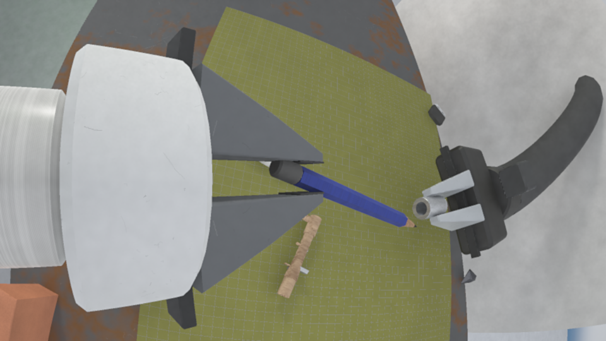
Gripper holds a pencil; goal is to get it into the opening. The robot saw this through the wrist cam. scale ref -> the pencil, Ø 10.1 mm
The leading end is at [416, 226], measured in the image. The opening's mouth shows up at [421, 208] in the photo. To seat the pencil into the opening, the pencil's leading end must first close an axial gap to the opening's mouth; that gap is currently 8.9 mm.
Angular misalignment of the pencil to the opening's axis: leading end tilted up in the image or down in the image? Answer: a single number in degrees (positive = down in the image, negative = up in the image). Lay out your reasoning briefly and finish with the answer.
Leading end at [416, 226]
50 mm back along its center line: [381, 211]
If it were straight, that would be at [373, 236]
The difference has a component of 23.0 px up in the image
At about 1.55 px/mm, that's 23.0 / 1.55 = 14.8 mm
Its back end leans asin(14.8 / 50) = 17° that way, so its leading end points down in the image
Answer: +17
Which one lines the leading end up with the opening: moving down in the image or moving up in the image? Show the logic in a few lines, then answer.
Leading end at [416, 226], opening at [421, 208]
Gap along the axis ≈ 8.9 mm
Pushed straight in, it lands at [422, 225]
Its miss has a component of 16.4 px down in the image
Scale that way ≈ 1.25 px/mm
Offset = 16.4 / 1.25 = 13.1 mm
Answer: Up
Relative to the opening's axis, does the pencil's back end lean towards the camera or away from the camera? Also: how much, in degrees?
Towards, 9°
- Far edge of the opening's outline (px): [415, 209]
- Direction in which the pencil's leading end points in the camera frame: [0.75, 0.33, 0.58]
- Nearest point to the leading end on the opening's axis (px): [415, 209]
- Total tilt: 20°
